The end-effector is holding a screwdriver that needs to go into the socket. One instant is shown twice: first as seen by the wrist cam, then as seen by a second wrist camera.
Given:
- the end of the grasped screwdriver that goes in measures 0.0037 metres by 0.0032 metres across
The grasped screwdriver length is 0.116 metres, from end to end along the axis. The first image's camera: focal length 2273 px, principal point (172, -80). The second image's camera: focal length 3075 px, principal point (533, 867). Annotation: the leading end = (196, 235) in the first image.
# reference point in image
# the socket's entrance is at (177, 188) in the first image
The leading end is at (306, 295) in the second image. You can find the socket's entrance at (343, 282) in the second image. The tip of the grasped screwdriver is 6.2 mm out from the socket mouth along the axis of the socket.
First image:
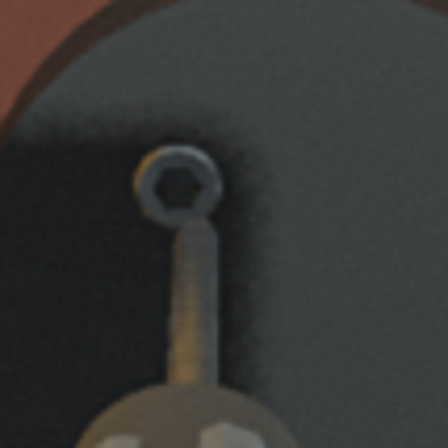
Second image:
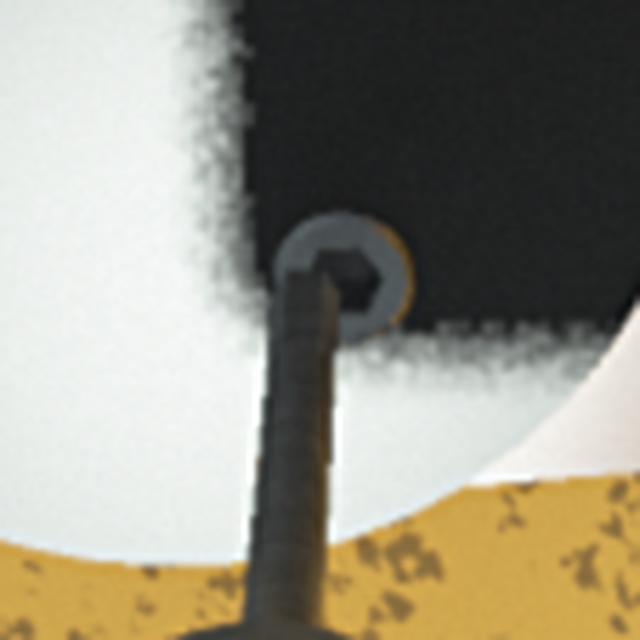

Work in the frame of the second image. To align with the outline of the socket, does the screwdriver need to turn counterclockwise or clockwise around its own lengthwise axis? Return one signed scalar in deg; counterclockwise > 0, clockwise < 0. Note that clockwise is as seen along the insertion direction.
+5
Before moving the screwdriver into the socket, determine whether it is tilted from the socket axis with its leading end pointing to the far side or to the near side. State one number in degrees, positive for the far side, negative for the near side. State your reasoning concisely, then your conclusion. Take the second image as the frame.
Leading end at (306, 295)
30 mm back along its center line: (286, 576)
If it were straight, that would be at (275, 577)
The difference has a component of 2.5 px to the near side
At about 19.36 px/mm, that's 2.5 / 19.36 = 0.1 mm
Its rear end leans asin(0.1 / 30) = 0° that way
So: 0
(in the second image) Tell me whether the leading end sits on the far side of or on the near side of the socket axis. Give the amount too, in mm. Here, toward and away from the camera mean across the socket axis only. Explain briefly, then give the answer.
The second image: leading end at (306, 295), socket at (343, 282)
The first image: leading end at (196, 235), socket at (177, 188)
Let g be the gap along the axis, d the offset away from the second image's camera, and s the offset to the right in the second image
s ≈ -1.9 mm
In the second image it looks 0.9 mm out along the axis: 0.41 g + 0.91 d + 0.01 s = 0.9
In the first image it looks 4.0 mm out along the axis: 0.34 g - 0.94 d - 0.11 s = 4.0
Solving: g = 6.2 mm, d = -1.8 mm
So: 1.8 mm to the near side
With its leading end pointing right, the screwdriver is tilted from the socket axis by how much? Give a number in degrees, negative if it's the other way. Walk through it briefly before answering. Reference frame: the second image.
Leading end at (306, 295)
30 mm back along its center line: (286, 576)
If it were straight, that would be at (275, 577)
The difference has a component of 10.4 px right
At about 22.35 px/mm, that's 10.4 / 22.35 = 0.5 mm
Its rear end leans asin(0.5 / 30) = 1° that way, so its leading end points left
So: -1
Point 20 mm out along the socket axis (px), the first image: (176, 273)
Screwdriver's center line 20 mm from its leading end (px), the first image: (193, 328)
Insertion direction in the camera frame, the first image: [0.01, -0.22, 0.97]
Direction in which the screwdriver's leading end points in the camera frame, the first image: [0.02, -0.23, 0.97]
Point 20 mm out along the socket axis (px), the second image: (328, 450)
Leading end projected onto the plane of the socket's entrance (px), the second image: (311, 247)
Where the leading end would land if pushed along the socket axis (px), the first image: (196, 210)
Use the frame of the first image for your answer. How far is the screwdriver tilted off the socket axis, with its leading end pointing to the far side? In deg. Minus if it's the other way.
0
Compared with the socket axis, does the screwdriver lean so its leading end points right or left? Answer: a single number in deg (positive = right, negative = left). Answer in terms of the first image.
+1
